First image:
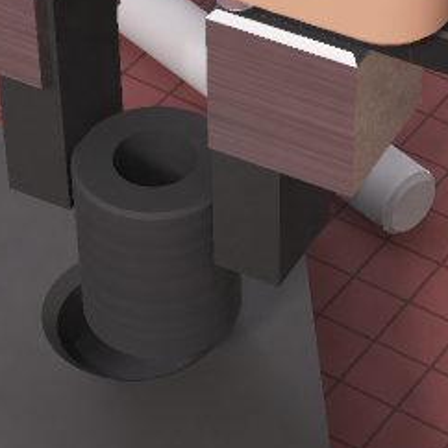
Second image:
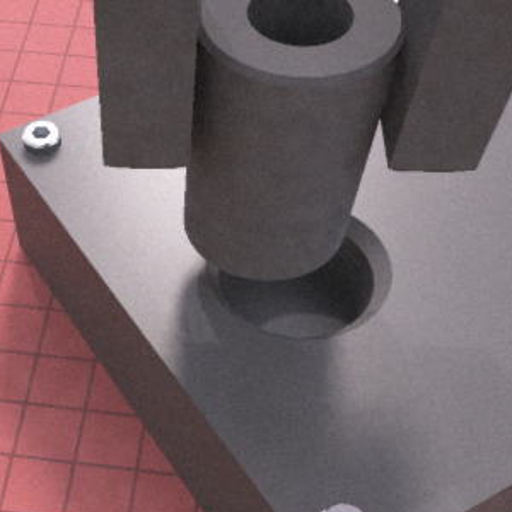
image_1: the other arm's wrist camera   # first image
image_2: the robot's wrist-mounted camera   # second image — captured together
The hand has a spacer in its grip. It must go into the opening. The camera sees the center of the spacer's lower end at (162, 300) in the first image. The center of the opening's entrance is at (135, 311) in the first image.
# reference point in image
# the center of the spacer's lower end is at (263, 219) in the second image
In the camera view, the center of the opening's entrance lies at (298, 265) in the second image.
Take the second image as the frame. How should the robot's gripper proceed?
Shift the spacer 6 mm right and 1 mm closer to the camera. Then guide it straight in.
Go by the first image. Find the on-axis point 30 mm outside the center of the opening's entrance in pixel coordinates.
(126, 156)
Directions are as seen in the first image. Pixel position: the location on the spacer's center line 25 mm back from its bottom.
(155, 169)
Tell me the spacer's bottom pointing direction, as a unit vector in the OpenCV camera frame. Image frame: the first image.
[0.00, 0.71, 0.70]
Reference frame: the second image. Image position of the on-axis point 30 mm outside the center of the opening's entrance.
(348, 61)
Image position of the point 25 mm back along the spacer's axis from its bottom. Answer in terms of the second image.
(296, 33)
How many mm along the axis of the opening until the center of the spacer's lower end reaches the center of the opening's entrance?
7 mm
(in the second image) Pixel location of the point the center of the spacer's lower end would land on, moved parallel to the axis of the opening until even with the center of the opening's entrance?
(257, 255)
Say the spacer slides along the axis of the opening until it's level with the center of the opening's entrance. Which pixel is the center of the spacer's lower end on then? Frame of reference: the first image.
(163, 333)
